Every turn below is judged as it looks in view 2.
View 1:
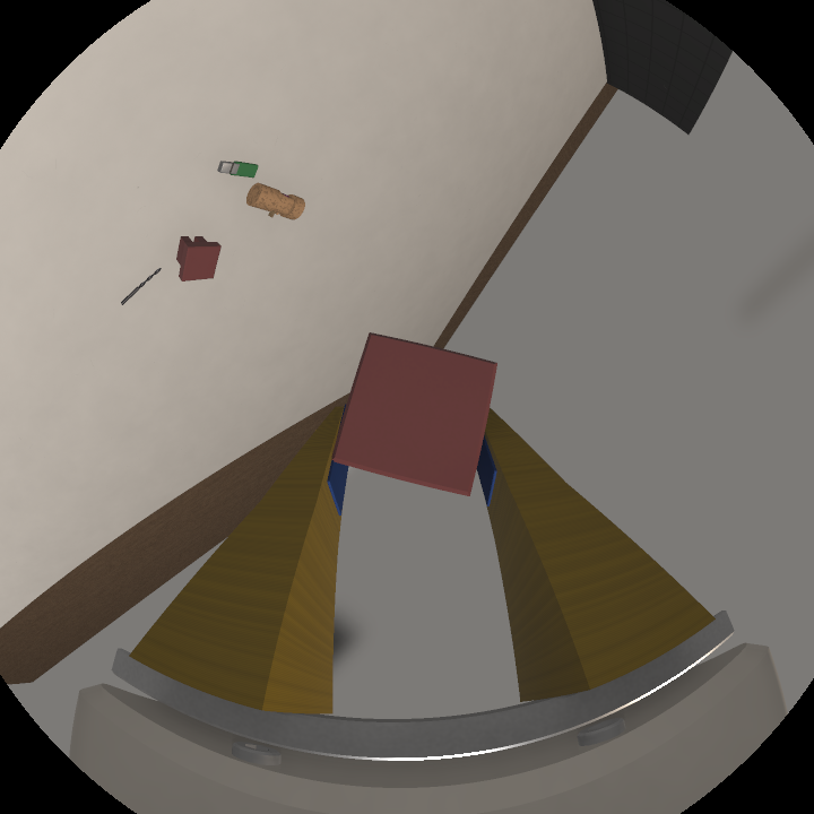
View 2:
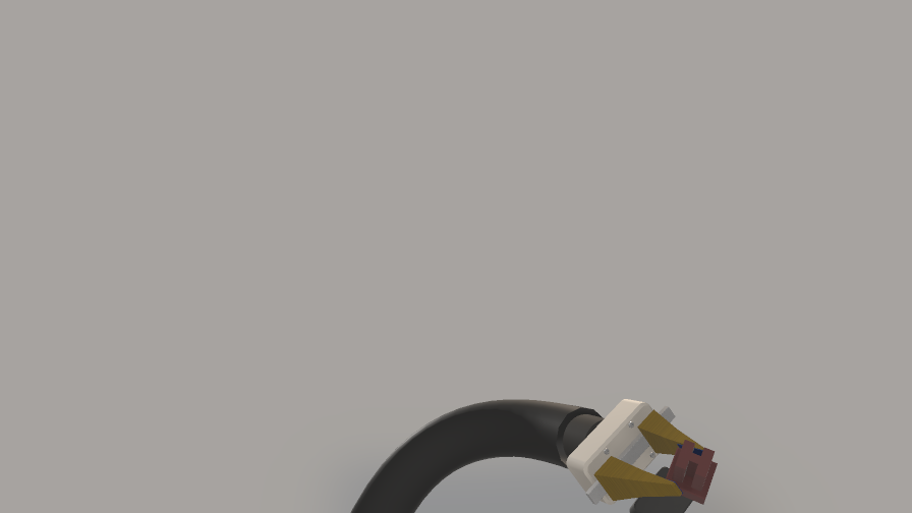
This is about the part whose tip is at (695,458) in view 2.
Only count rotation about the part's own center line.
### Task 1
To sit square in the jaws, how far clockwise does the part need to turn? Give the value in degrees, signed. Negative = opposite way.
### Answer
18
